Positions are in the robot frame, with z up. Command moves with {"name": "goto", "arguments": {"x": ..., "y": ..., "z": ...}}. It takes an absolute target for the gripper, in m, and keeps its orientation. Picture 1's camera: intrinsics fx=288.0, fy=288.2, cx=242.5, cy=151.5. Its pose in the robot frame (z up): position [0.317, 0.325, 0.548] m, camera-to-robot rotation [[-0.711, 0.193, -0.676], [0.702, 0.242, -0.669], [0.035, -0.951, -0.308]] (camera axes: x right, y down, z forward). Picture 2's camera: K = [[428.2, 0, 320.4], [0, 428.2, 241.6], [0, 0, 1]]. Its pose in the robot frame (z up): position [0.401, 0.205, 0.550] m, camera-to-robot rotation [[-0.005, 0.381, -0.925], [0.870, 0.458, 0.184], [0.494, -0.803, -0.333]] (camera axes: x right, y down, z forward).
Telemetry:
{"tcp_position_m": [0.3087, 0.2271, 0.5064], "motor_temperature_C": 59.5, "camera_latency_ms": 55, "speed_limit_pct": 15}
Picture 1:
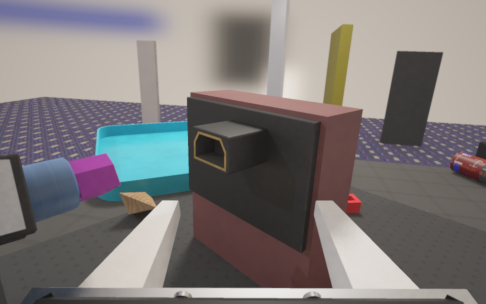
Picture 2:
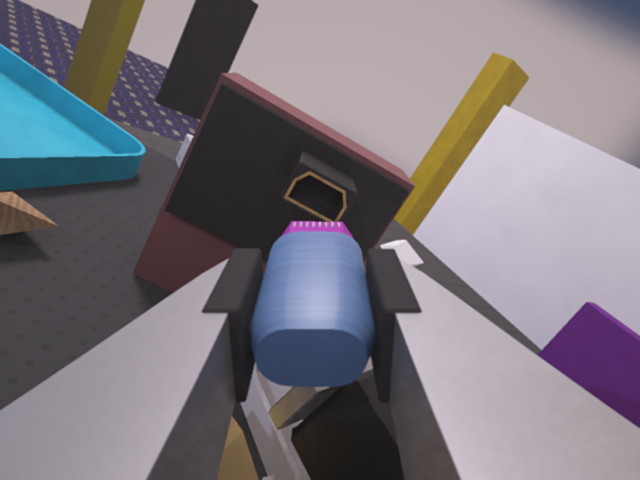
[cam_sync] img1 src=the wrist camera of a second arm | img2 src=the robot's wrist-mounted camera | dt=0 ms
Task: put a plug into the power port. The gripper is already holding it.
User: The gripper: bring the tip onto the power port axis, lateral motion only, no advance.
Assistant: {"name": "goto", "arguments": {"x": 0.3087, "y": 0.2272, "z": 0.5064}}

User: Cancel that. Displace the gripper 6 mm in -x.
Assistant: {"name": "goto", "arguments": {"x": 0.3027, "y": 0.2271, "z": 0.5064}}
